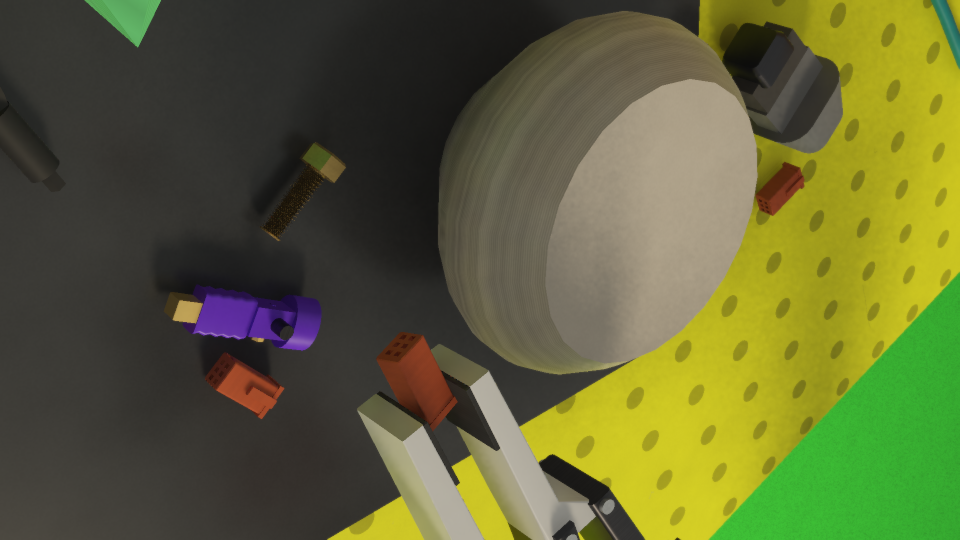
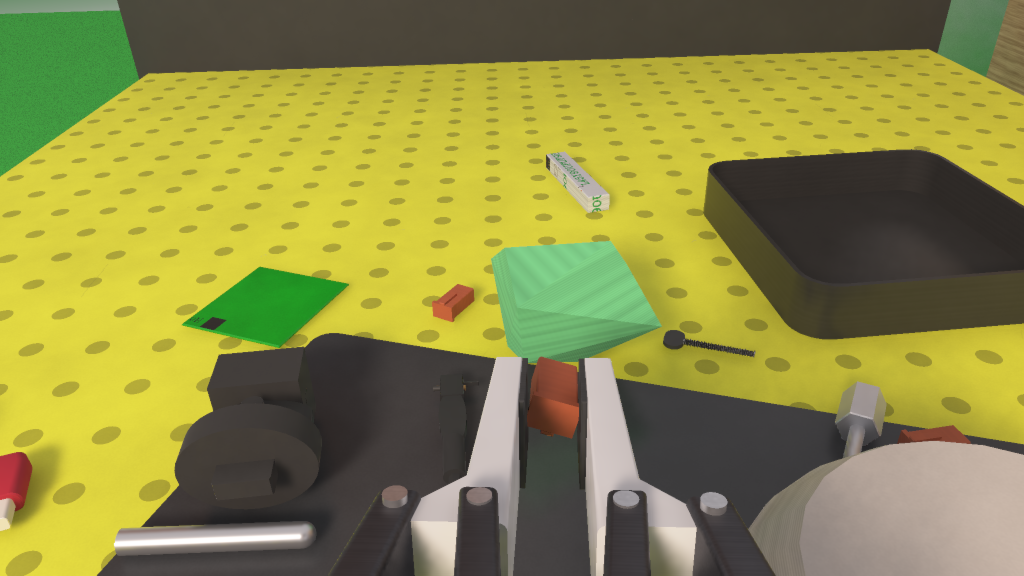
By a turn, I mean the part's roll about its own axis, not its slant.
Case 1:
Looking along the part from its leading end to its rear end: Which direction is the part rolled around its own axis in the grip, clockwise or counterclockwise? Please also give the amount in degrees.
counterclockwise, 16°
